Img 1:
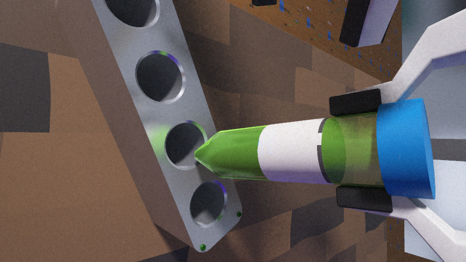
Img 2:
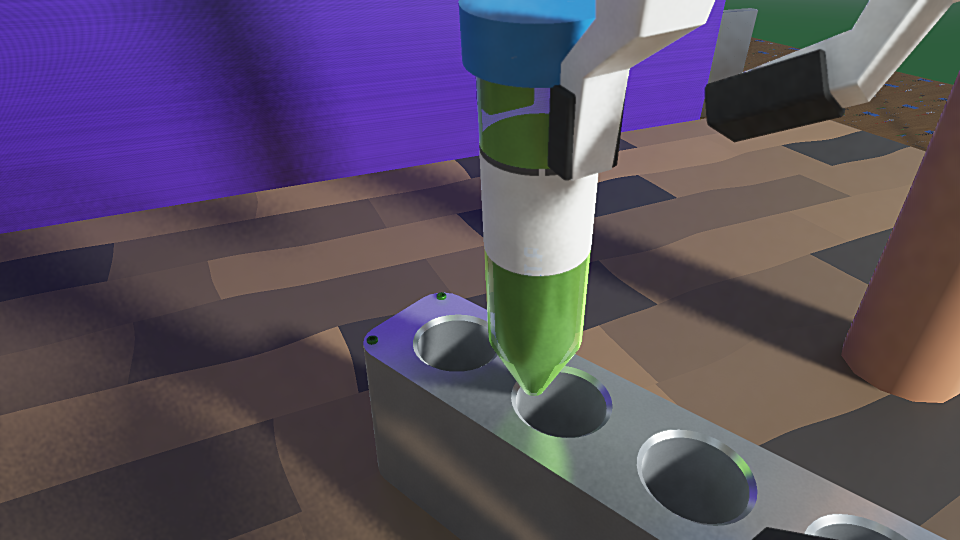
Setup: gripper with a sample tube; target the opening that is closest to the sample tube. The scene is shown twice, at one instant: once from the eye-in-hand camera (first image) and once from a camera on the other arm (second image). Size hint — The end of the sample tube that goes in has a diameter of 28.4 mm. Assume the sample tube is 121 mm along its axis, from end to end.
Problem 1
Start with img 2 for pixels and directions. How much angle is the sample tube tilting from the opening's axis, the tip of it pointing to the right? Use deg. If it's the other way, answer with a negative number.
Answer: +1.9
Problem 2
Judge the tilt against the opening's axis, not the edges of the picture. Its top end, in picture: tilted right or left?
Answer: left
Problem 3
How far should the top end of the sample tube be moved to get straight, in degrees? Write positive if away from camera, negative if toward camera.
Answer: +7.2°
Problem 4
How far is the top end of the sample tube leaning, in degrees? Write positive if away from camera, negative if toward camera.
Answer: -7.2°
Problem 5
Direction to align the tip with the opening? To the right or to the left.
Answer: Right
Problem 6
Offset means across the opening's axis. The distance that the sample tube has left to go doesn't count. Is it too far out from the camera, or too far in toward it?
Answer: Too far out from the camera, 1.5 mm.
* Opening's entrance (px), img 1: (187, 145)
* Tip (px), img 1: (198, 154)
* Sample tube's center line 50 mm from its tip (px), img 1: (258, 152)
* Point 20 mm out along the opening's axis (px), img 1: (205, 146)
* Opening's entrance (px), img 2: (561, 399)
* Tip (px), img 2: (533, 387)
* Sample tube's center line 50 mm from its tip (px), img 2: (536, 271)
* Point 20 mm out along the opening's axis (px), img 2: (566, 352)
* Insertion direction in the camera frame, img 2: [-0.01, 0.84, 0.53]
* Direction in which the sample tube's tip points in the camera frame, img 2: [0.04, 0.77, 0.63]
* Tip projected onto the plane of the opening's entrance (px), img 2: (533, 392)
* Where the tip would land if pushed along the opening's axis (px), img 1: (196, 154)
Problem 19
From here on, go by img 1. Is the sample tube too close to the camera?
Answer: No.
